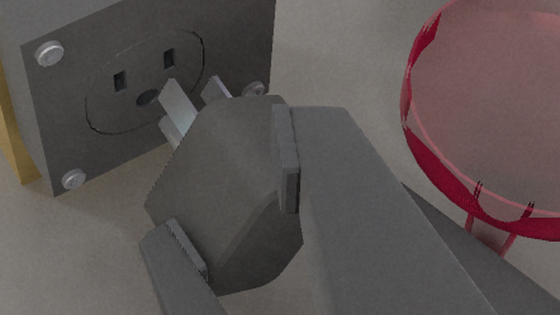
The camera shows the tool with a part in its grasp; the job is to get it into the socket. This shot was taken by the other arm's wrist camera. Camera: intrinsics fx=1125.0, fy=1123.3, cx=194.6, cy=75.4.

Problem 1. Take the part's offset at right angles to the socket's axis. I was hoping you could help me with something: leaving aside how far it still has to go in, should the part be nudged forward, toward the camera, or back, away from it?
forward
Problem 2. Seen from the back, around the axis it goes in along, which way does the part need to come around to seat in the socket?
Counterclockwise
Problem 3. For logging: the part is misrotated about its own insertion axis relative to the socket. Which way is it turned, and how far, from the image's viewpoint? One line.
clockwise 31 degrees
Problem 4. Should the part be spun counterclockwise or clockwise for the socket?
Counterclockwise
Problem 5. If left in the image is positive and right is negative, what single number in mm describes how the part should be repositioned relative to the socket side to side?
+3.6 mm
